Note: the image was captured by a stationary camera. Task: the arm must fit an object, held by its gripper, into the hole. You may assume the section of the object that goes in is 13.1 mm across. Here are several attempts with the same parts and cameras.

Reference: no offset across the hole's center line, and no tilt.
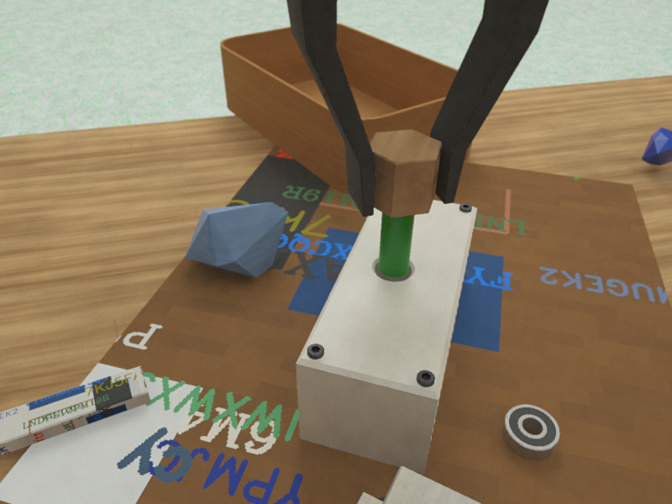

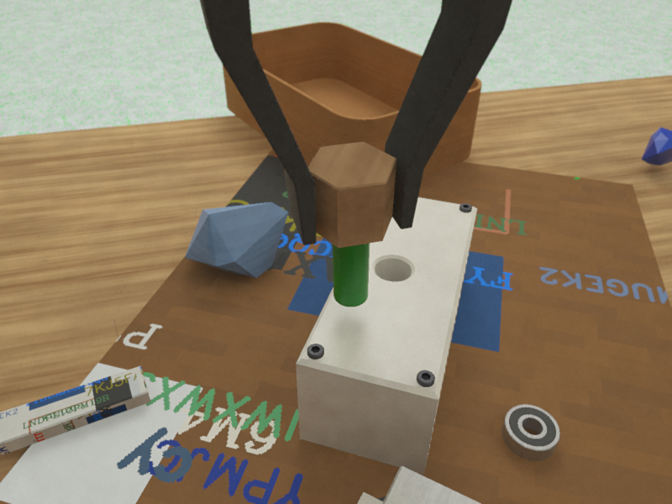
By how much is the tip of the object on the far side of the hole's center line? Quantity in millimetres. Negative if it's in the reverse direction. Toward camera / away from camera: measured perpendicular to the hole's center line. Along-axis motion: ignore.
-29.1

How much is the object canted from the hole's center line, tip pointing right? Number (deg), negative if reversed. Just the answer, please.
1

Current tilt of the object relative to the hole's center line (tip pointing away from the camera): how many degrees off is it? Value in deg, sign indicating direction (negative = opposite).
3
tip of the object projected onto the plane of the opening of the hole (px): (350, 311)

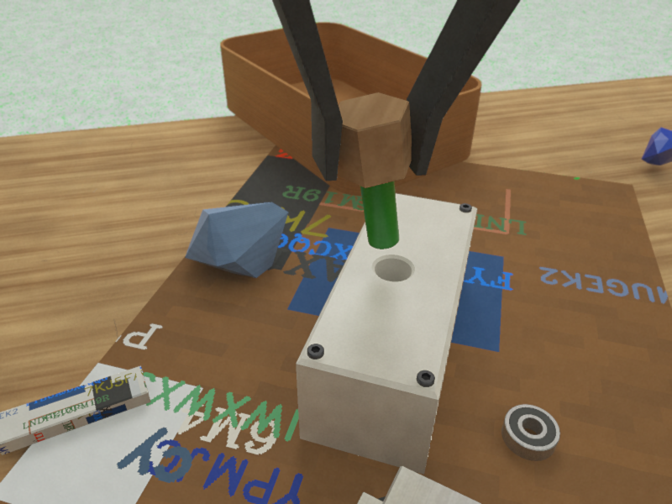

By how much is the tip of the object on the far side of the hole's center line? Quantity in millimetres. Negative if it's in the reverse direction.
-0.6

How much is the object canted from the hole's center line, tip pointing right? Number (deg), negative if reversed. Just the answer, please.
9

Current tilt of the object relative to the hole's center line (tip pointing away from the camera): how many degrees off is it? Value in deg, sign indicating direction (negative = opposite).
3
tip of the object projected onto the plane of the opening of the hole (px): (381, 267)

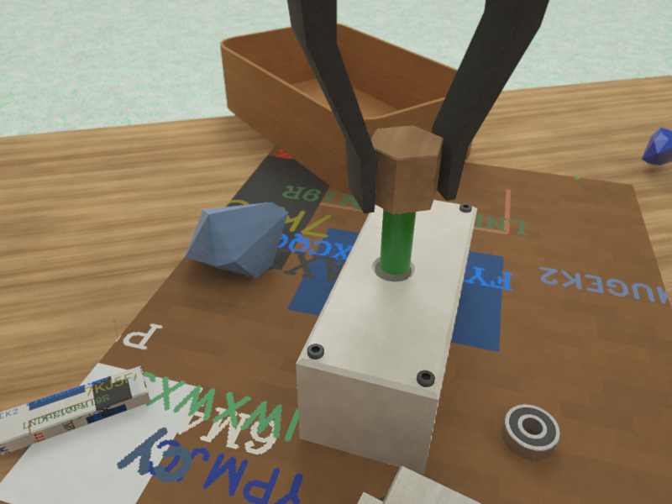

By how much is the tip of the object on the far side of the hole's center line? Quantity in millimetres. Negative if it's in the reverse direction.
-0.9

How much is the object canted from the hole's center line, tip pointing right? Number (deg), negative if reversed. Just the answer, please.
0

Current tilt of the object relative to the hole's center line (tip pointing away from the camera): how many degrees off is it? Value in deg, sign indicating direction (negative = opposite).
0
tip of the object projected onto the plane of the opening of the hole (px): (394, 269)

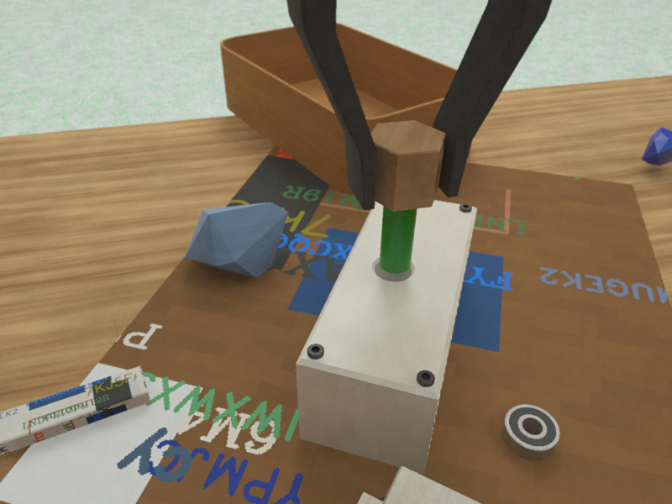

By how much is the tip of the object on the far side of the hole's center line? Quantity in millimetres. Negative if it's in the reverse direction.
-4.7

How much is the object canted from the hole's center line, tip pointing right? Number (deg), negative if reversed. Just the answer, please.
0

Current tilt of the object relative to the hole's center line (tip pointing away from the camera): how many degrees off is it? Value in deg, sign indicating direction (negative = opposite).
0
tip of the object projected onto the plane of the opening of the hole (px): (393, 274)

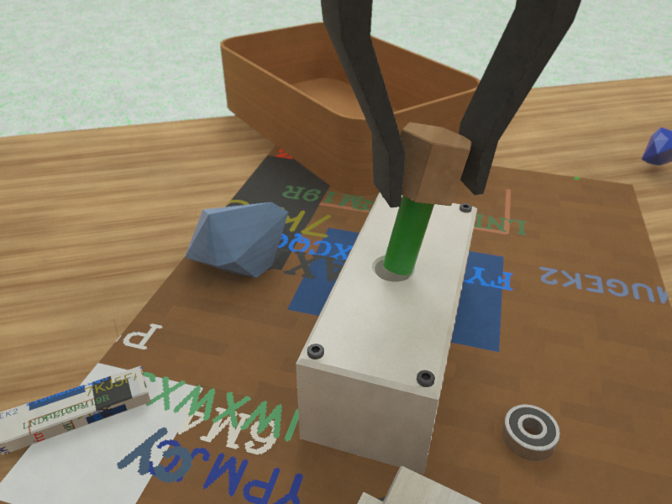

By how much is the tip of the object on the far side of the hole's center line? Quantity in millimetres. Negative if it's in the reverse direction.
-4.3

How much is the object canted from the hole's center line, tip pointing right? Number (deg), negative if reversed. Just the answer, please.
-10

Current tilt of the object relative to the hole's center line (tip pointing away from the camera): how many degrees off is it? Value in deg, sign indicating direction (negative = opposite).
-11
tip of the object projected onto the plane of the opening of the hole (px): (397, 274)

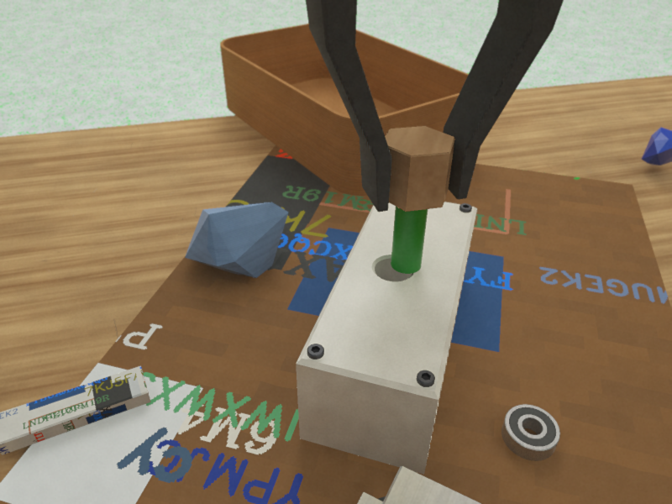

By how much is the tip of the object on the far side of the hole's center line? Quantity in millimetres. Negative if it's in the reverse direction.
2.6

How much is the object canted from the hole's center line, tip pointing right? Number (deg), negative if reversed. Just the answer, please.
0

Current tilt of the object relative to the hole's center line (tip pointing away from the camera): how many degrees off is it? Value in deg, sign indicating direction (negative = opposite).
-2
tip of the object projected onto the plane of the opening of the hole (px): (405, 265)

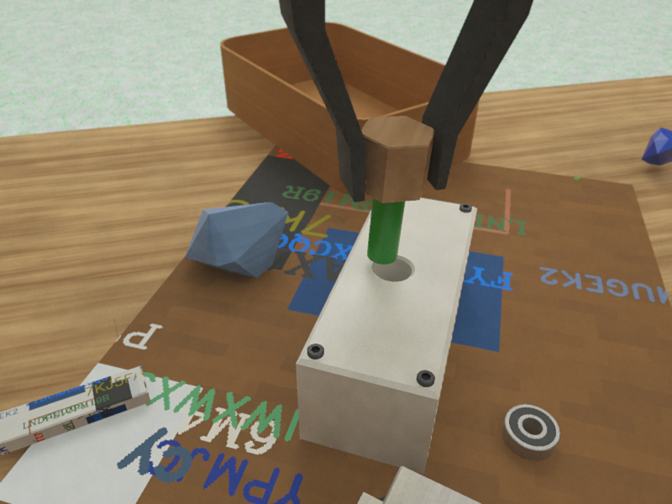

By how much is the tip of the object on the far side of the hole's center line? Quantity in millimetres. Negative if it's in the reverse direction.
2.2

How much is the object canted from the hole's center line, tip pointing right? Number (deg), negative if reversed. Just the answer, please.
-2

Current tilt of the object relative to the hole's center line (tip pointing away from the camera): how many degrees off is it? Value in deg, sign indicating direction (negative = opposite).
0
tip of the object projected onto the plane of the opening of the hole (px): (381, 263)
